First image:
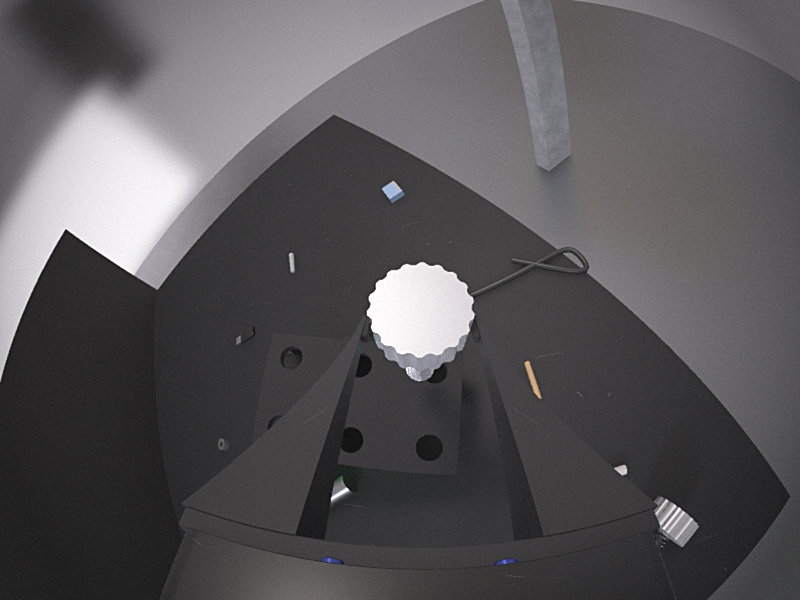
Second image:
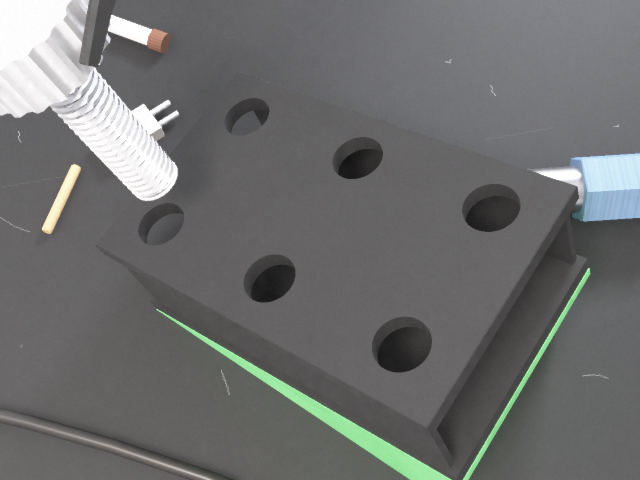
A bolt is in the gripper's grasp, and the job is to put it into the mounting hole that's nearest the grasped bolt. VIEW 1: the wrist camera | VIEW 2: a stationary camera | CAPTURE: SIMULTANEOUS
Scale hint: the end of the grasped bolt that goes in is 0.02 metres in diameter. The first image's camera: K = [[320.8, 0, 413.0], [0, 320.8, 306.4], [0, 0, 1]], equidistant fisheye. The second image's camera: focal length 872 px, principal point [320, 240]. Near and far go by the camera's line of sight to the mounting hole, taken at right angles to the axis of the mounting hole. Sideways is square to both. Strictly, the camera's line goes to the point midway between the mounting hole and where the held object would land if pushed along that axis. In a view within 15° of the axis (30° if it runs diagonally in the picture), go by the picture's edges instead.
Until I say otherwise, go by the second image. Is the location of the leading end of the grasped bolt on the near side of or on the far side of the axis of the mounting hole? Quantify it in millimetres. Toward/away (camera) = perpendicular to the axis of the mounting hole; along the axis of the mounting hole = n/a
near side, 8 mm
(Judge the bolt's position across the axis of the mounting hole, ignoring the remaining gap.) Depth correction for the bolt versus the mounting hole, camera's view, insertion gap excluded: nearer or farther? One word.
farther
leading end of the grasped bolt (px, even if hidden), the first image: [420, 368]
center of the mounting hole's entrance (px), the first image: [434, 370]
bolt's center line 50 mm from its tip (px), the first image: [420, 341]
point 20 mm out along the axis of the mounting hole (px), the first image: [435, 364]
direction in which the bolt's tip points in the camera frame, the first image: [0.01, 0.48, 0.88]
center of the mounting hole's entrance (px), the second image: [161, 223]
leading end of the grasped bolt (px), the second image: [155, 180]
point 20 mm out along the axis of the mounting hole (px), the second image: [138, 196]
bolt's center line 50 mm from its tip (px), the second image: [82, 99]
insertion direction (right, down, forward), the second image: [0.31, 0.53, 0.79]
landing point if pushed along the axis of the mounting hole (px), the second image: [187, 221]
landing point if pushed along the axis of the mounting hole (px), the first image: [420, 377]
